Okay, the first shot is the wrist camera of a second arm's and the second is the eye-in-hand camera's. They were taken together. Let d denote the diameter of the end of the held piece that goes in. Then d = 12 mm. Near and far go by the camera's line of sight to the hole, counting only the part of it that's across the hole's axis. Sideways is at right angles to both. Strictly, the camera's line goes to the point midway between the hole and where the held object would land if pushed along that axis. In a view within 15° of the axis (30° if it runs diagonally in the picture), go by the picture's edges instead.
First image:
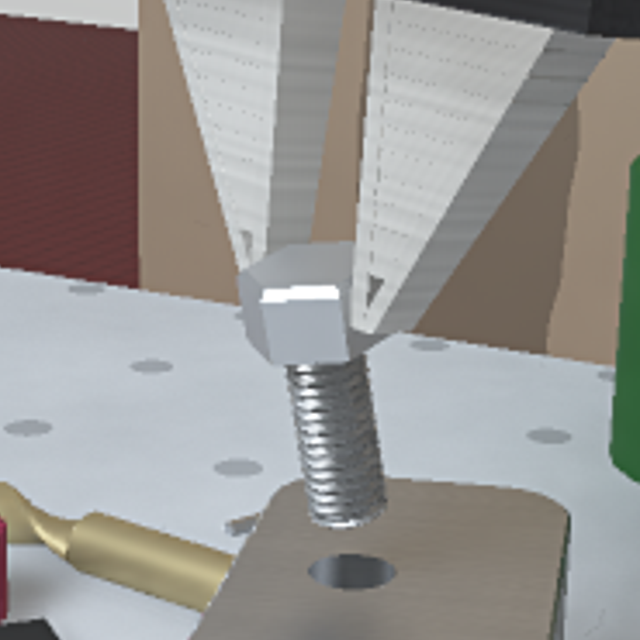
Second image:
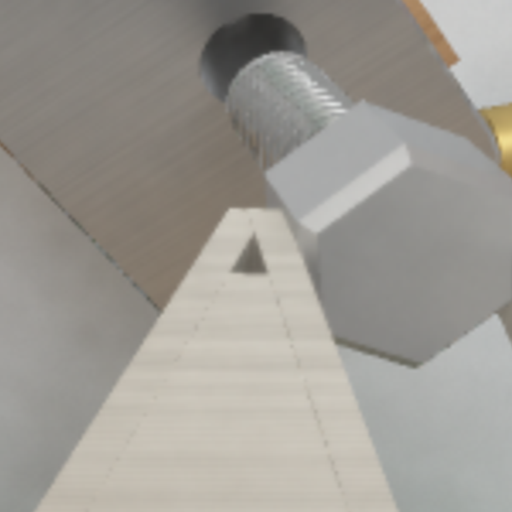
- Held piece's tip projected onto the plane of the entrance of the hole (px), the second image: (254, 53)
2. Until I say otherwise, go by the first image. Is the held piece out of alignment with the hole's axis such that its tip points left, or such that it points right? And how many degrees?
Right, 9.3°
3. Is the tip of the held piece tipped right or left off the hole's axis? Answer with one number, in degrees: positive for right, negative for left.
9.3
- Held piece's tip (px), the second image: (276, 99)
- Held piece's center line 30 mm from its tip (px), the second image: (374, 216)
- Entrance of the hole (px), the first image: (352, 571)
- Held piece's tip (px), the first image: (349, 509)
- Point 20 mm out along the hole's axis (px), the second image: (297, 155)
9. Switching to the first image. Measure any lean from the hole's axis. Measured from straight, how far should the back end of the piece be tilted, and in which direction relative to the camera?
7.2°, away from the camera
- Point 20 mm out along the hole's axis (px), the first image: (356, 446)
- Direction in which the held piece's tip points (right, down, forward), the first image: [0.09, 0.90, 0.42]
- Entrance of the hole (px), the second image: (252, 60)
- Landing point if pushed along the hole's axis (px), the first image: (347, 573)
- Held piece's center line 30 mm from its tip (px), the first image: (320, 326)
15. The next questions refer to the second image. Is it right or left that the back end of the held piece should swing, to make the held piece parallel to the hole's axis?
Left
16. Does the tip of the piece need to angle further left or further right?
Further right
